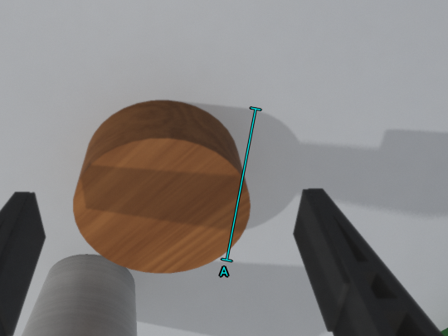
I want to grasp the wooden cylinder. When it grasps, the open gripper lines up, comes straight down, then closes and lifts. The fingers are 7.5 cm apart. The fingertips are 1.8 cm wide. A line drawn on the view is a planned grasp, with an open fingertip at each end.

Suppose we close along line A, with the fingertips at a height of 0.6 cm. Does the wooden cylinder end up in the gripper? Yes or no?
No
